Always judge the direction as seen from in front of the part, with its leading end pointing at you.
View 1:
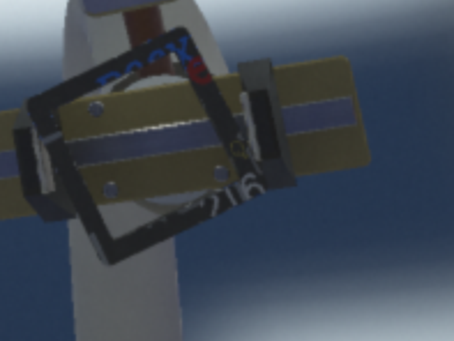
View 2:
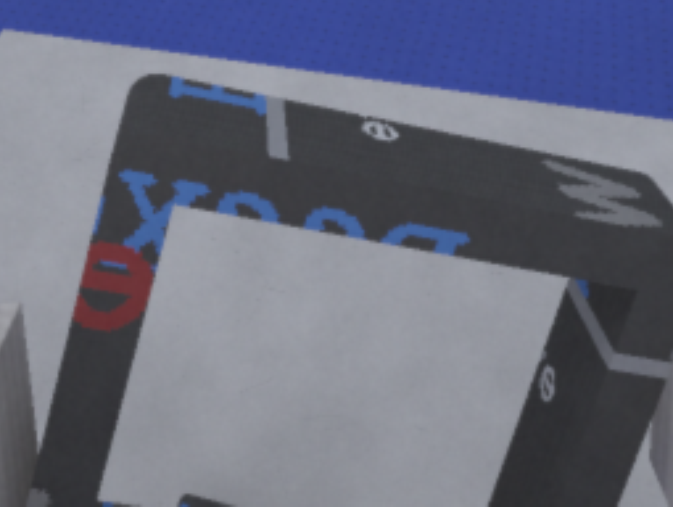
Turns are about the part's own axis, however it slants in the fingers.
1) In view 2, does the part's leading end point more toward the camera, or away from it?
away
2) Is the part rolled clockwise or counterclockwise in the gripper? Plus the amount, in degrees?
counterclockwise, 17°
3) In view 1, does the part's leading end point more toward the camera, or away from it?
toward
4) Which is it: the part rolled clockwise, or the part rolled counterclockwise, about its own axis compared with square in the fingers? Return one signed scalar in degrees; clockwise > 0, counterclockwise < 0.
-17
